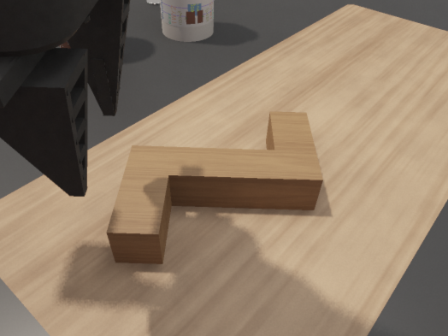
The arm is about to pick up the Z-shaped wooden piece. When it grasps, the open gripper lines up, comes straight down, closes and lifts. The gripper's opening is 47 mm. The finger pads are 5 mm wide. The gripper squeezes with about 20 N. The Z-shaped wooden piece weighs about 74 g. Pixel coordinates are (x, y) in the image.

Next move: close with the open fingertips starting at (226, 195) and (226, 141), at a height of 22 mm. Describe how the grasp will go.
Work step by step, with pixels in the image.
Way in: clear.
The fingers overlap it by 3 mm from their tips.
Width at the pads: 24 mm
Once gripped, the pads press on it head-on.
Weight: about 74 g
Center of mass: (223, 177), 2 mm horizontally from the middle of where it's gripped
The pads can hold that.
Answer: It's held firmly, and lifts cleanly.
